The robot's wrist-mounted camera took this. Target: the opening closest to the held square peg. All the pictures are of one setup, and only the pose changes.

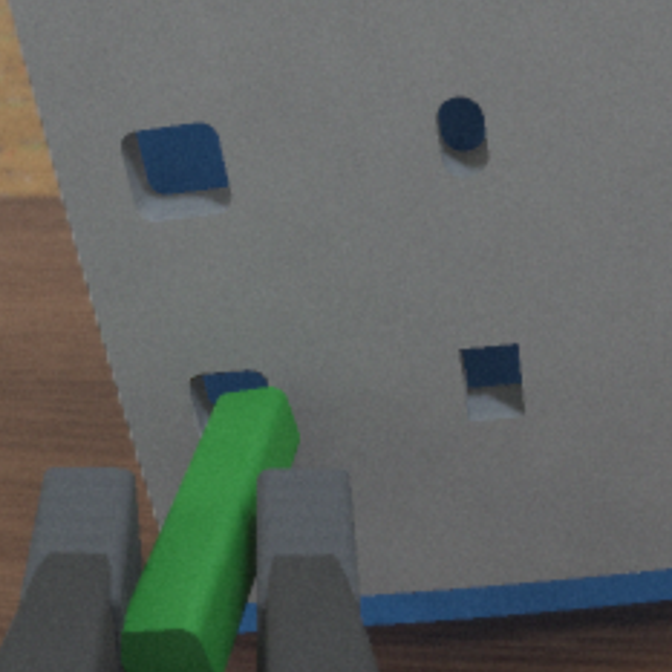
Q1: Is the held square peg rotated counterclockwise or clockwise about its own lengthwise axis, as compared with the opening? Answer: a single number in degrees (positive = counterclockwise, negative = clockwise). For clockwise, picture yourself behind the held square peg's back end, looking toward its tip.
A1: +6.7
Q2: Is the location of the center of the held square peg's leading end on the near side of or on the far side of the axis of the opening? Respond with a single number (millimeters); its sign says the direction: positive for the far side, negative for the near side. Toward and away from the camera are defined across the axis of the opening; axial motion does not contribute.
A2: -1.2
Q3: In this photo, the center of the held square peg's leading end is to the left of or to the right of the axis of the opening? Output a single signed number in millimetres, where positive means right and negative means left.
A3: +3.4
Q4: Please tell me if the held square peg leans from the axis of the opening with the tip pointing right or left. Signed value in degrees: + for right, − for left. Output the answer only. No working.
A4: +5.1
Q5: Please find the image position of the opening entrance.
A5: (232, 407)

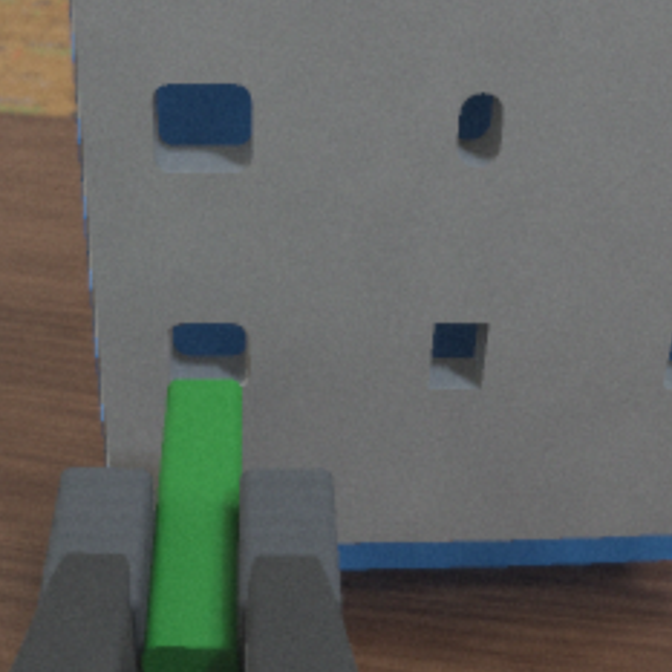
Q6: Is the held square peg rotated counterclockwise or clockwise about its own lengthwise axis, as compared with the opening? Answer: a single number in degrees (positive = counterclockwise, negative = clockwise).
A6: 0.0
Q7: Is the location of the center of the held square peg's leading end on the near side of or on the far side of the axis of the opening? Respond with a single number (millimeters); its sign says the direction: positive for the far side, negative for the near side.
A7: 0.0
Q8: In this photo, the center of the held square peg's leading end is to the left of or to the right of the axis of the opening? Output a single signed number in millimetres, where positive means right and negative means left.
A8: 0.0
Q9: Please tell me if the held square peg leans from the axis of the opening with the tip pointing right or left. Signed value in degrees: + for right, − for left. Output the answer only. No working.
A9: 0.0
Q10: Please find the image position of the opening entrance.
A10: (208, 357)
